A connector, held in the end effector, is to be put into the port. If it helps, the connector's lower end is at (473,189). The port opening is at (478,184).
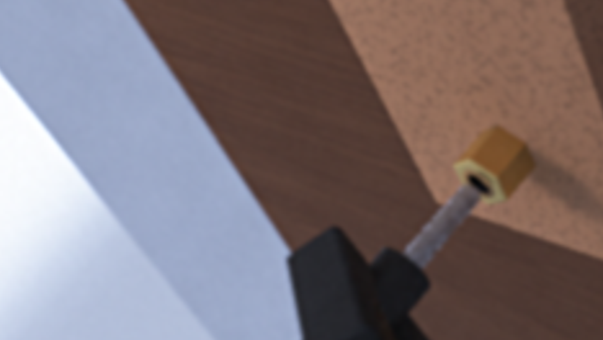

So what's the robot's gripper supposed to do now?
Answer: It's lined up and straight, so guide it straight in.
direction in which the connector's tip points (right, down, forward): [0.65, -0.74, 0.20]
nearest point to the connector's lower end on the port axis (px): (473,189)
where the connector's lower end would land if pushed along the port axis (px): (478,184)
